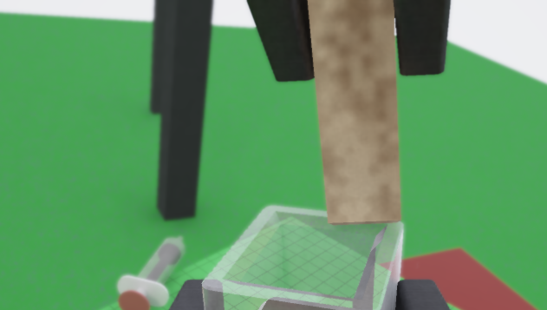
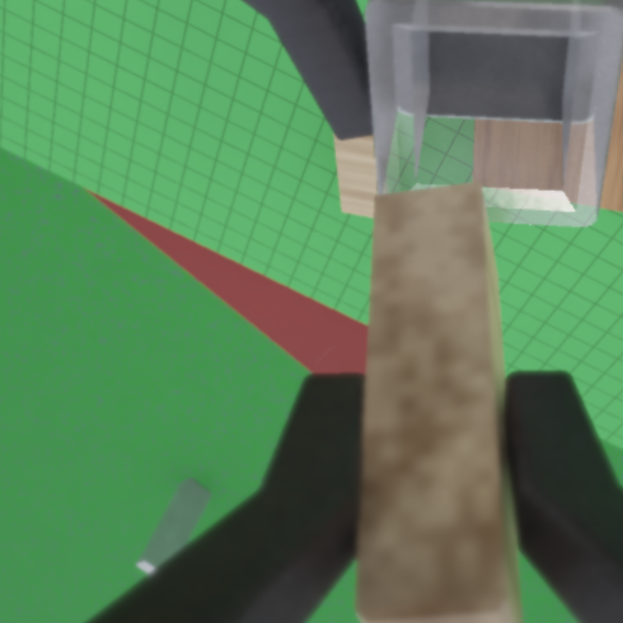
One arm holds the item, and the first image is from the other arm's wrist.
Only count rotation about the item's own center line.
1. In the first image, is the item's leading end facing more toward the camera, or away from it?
Away
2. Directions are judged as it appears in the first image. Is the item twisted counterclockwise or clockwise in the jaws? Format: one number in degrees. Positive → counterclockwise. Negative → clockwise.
9
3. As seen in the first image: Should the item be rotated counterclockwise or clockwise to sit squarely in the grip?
Clockwise
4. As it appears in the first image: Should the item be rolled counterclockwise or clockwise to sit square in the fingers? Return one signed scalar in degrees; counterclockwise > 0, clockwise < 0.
-9
